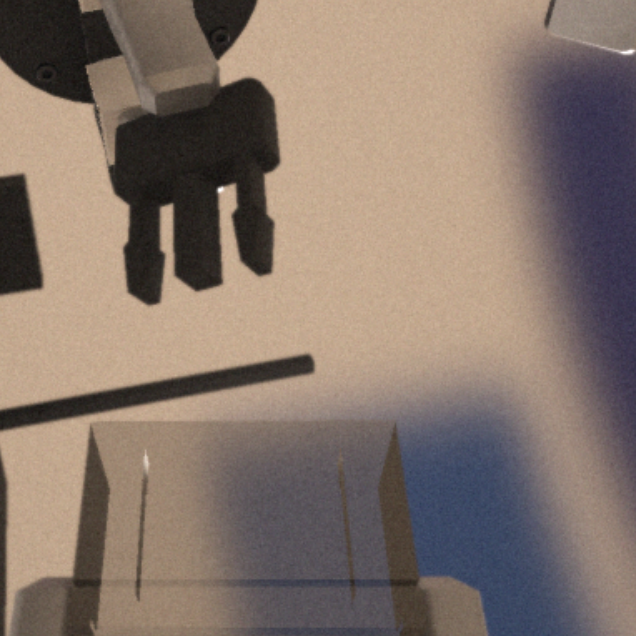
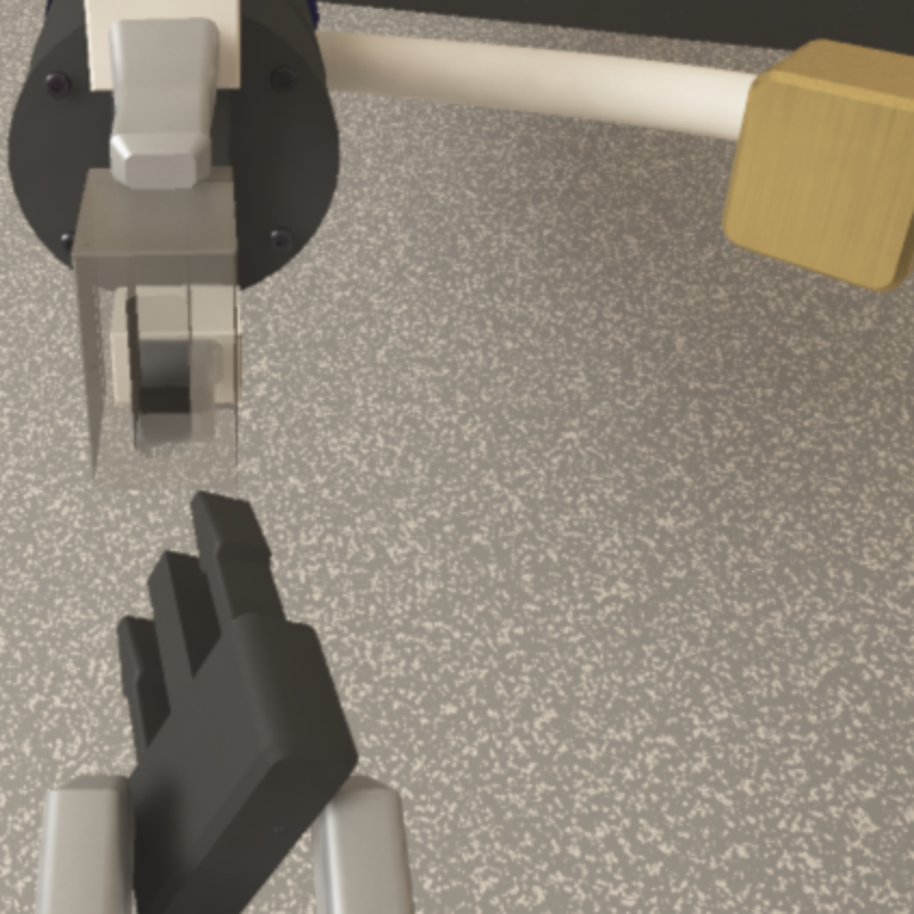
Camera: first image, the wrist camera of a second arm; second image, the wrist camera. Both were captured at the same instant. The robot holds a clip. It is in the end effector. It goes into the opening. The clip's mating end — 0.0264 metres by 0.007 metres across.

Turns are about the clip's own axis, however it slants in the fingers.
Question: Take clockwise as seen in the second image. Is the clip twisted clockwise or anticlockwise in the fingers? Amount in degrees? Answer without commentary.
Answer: clockwise, 27°
